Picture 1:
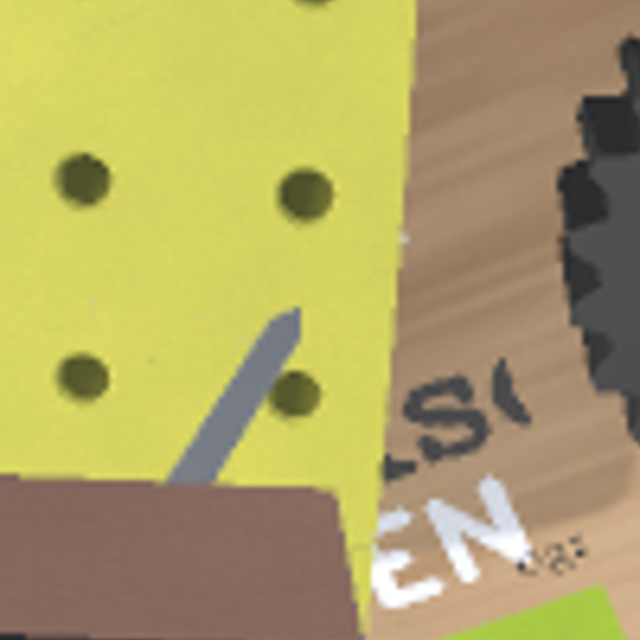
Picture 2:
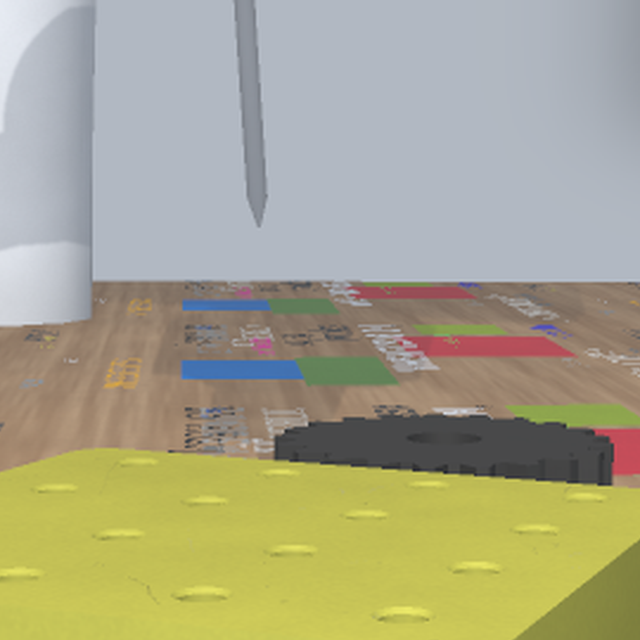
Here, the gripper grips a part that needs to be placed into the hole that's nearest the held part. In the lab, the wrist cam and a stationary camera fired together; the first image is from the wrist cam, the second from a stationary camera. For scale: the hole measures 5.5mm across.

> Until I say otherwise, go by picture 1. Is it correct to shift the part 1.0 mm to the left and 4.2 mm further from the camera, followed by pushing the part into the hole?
No. Tilt the part's tail end 10° to the right, pivoting on its tip. Then make that move, and push it straight in.
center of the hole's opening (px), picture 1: (307, 197)
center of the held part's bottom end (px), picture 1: (297, 309)
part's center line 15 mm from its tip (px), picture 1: (245, 392)
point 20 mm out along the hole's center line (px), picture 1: (291, 277)
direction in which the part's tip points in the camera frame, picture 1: [0.34, -0.39, 0.86]
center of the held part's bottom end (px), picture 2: (259, 227)
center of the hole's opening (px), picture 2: (279, 473)
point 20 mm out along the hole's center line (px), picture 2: (279, 335)
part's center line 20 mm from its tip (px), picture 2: (250, 87)
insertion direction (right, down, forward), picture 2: [-0.02, 0.99, 0.11]
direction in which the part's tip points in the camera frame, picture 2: [0.03, 0.96, 0.28]
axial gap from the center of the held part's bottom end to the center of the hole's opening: 35.2 mm
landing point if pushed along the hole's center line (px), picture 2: (258, 469)
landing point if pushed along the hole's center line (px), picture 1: (324, 161)
